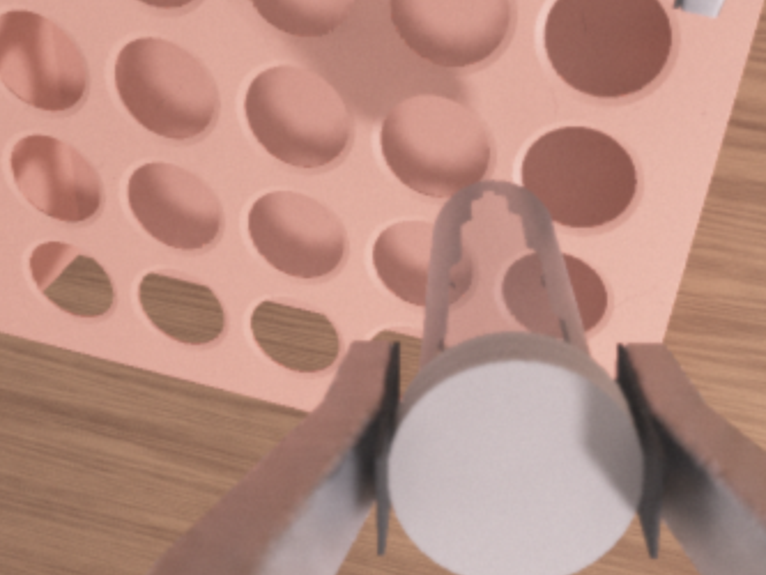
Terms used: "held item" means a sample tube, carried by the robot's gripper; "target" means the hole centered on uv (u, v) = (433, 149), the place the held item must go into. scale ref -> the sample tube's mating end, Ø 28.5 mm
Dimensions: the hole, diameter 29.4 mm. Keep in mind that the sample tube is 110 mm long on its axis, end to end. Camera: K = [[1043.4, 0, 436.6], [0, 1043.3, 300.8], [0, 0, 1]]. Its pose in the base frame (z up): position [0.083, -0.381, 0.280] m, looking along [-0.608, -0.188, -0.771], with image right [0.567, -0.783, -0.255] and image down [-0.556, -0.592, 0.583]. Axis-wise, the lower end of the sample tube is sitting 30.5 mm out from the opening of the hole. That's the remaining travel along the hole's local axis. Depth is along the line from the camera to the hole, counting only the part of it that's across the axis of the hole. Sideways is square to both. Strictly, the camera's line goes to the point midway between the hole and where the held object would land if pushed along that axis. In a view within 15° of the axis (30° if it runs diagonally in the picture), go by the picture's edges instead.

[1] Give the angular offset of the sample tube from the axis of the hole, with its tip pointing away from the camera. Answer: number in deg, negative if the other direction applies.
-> +20
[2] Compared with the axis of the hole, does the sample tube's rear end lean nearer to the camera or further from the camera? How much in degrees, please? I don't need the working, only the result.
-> Nearer, 20°
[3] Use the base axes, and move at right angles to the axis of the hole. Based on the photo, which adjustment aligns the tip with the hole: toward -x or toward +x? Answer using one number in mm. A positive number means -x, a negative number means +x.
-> +10
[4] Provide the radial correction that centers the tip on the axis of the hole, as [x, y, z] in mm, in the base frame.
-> [-9.9, 20.7, 0.0]
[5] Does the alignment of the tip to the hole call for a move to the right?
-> No
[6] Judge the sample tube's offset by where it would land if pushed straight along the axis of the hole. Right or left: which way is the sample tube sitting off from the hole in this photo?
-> right
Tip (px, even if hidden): (493, 238)
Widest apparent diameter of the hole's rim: 114 px
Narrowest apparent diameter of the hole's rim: 97 px
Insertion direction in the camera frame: [0.26, -0.58, 0.77]
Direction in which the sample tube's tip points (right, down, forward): [0.02, -0.35, 0.94]
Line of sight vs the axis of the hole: 32°
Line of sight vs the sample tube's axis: 17°
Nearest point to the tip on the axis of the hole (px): (399, 210)
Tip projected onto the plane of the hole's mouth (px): (518, 174)
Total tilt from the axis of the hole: 21°
